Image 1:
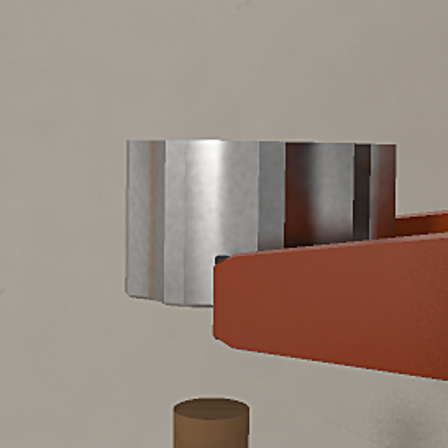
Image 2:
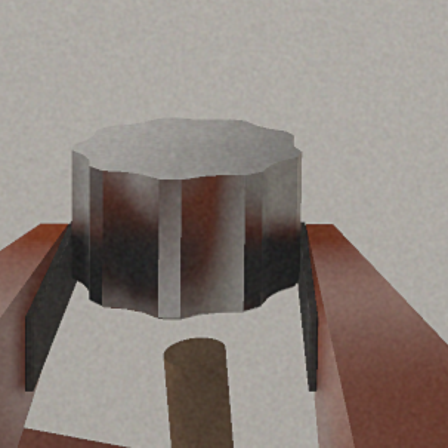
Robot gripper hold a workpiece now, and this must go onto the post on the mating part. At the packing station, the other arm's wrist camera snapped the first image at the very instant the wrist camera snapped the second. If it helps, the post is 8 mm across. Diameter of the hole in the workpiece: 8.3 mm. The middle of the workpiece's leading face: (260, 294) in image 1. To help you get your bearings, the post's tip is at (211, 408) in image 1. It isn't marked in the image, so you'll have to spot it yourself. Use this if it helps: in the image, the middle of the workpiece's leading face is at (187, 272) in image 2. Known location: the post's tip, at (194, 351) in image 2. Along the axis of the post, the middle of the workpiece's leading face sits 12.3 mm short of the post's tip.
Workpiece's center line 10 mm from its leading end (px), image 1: (261, 198)
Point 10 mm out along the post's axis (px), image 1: (212, 315)
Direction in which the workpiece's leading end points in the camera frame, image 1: [-0.02, 1.00, 0.05]
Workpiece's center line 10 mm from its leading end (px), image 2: (188, 192)
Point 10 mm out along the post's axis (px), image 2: (188, 275)
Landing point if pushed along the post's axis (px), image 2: (195, 369)
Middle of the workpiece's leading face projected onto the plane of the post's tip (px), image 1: (258, 408)
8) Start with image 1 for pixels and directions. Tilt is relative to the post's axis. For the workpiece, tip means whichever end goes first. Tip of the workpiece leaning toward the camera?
Yes
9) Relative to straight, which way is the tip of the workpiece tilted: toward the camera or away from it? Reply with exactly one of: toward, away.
toward
